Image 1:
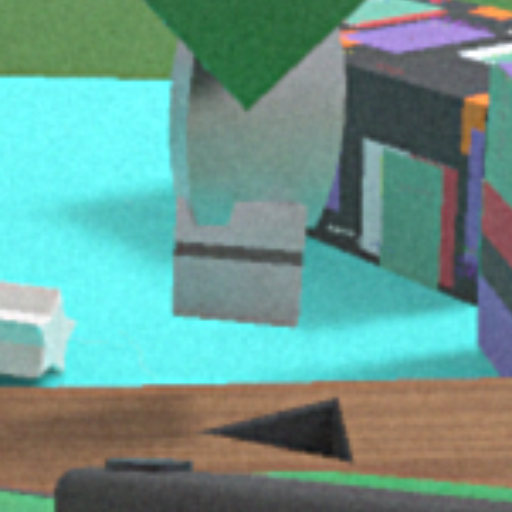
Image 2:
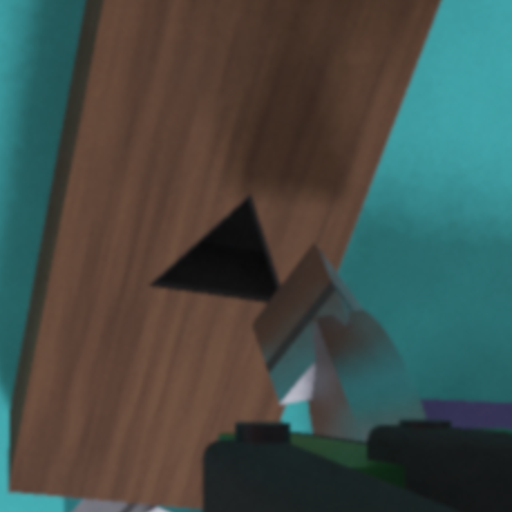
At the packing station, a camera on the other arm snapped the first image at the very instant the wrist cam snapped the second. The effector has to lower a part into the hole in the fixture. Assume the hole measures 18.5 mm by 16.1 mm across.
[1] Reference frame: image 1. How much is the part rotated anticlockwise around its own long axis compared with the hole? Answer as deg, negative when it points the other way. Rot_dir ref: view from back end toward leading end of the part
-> +14
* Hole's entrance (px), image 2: (229,263)
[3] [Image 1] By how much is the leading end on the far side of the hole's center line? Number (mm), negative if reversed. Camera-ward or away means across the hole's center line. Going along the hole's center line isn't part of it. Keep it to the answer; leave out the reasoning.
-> +7.8
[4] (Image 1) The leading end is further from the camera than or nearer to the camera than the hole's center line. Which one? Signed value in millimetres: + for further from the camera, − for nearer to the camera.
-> +7.8
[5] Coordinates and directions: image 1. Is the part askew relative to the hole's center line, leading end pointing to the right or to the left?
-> Left
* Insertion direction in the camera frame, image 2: [-0.15, -0.71, 0.69]
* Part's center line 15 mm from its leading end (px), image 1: (250,194)
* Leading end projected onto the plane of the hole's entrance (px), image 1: (241,405)
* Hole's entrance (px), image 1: (296,430)
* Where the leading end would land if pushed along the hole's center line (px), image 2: (296,237)
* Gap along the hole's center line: 11.8 mm
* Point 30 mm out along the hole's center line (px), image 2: (253,410)
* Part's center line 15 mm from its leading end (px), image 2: (342,372)
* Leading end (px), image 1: (242,316)
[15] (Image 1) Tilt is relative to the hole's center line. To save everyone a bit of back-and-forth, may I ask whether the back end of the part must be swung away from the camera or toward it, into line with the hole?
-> Toward
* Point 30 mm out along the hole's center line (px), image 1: (299,192)
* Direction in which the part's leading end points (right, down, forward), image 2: [-0.29, -0.76, 0.58]
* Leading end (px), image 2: (309,290)
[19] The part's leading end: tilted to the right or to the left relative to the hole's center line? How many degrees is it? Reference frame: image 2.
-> 7° left
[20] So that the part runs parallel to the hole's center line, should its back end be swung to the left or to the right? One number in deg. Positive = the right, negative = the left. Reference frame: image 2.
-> -7
